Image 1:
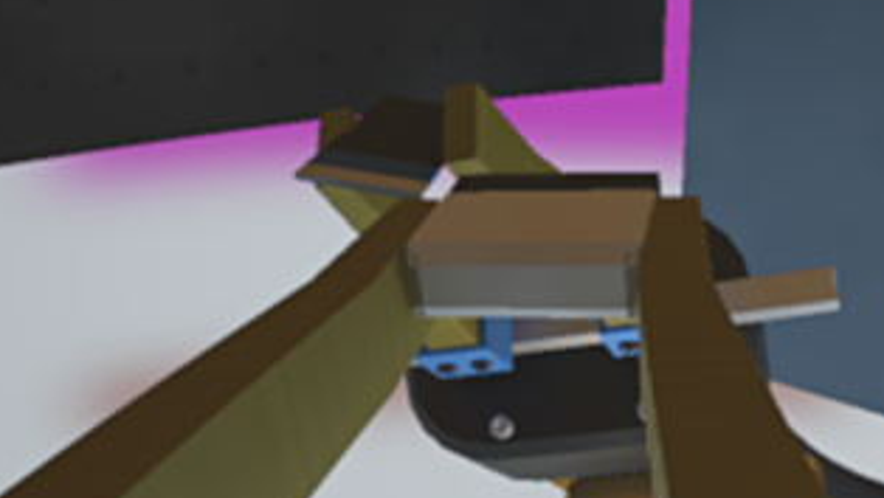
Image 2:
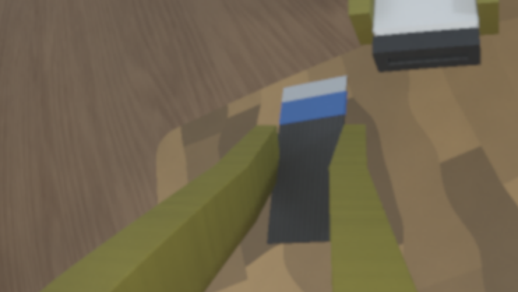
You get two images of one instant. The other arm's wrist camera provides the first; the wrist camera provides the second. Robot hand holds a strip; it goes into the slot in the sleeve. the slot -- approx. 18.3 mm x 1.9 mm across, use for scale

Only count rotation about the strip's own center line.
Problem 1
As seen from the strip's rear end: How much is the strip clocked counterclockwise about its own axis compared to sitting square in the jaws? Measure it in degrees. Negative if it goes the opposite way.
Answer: +19
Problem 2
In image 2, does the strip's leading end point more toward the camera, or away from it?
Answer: Away
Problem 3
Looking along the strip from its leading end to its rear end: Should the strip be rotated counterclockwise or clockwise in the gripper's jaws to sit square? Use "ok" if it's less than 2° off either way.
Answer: Counterclockwise
